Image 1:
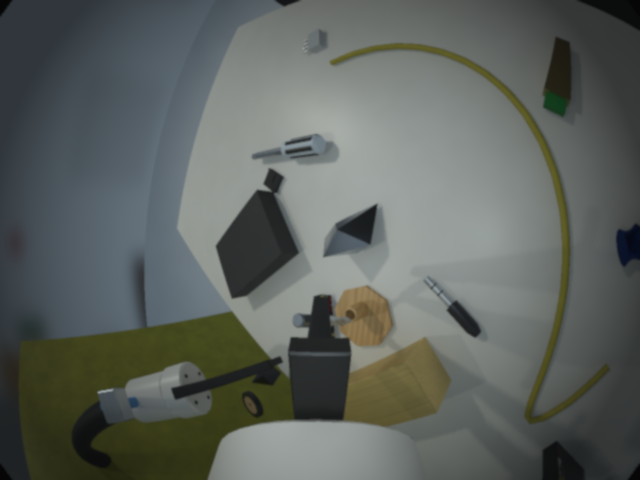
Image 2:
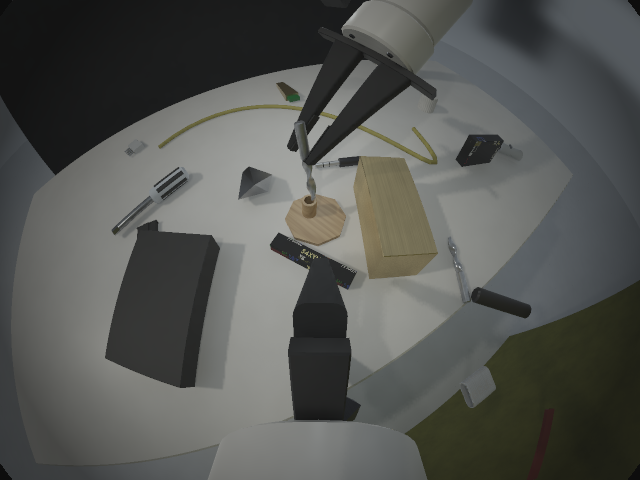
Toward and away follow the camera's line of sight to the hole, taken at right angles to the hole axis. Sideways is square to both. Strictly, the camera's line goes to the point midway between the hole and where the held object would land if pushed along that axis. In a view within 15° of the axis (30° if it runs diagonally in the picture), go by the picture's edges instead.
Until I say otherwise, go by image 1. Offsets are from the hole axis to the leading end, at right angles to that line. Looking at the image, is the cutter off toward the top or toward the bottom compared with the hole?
It's off toward the bottom of the image.

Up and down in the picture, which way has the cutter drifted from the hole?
Down

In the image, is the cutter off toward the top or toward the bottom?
Bottom

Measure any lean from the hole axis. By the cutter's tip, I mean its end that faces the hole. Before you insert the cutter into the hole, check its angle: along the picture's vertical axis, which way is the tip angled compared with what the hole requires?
Down

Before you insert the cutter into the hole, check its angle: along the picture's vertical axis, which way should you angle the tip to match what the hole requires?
Up

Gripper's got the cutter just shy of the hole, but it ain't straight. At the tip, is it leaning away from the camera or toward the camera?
Away

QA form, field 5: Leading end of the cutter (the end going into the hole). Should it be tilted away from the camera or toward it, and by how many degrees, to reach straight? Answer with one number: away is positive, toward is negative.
-18°
